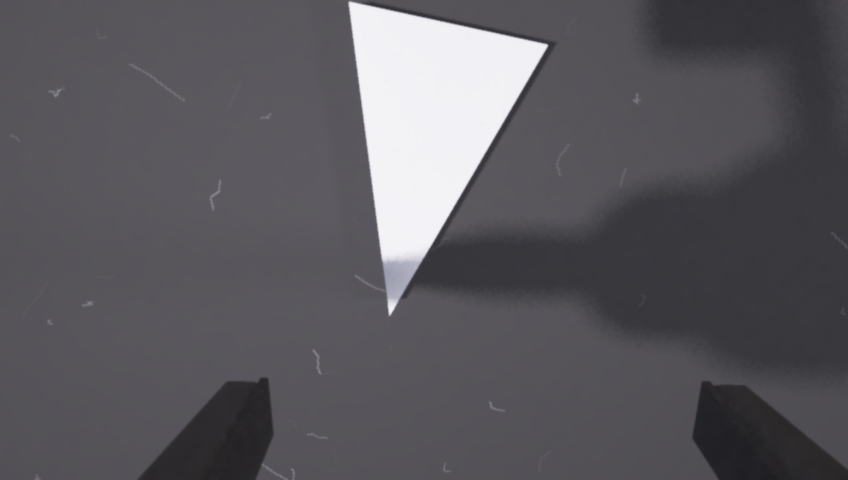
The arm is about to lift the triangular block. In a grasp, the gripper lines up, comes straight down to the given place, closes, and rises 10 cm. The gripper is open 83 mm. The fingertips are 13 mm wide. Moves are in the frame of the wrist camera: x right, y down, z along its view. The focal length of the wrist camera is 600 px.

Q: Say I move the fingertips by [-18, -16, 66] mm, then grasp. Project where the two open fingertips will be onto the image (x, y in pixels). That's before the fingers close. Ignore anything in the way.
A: [268, 295] and [540, 297]

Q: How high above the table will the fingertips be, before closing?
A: 9 mm

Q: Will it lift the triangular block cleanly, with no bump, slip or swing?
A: Yes.
